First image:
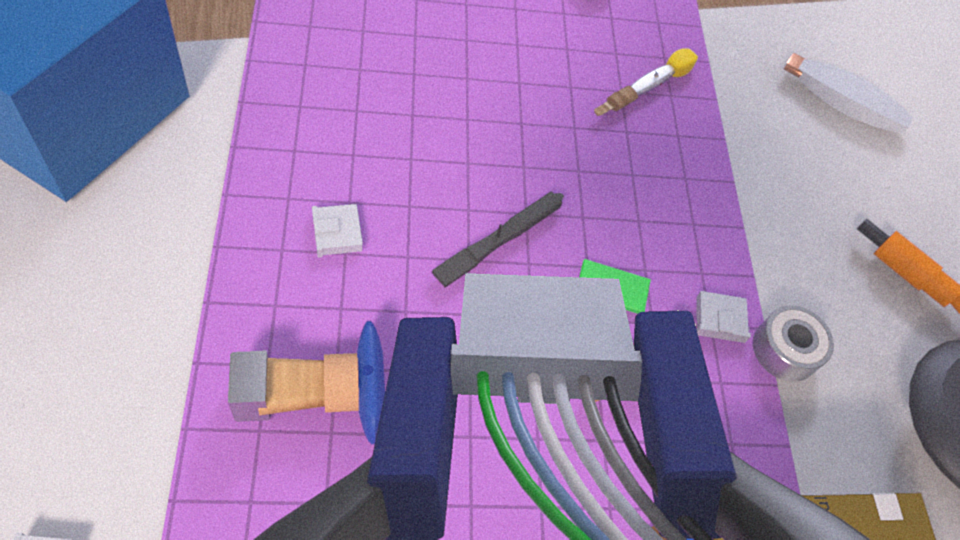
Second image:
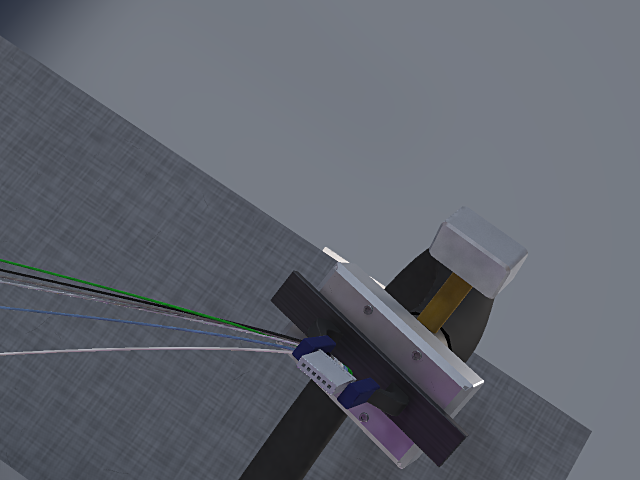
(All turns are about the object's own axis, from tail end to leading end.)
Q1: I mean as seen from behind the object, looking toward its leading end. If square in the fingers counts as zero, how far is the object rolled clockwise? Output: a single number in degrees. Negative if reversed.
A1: 5.0

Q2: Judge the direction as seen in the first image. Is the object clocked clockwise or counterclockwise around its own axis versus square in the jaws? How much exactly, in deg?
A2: clockwise, 5.0°
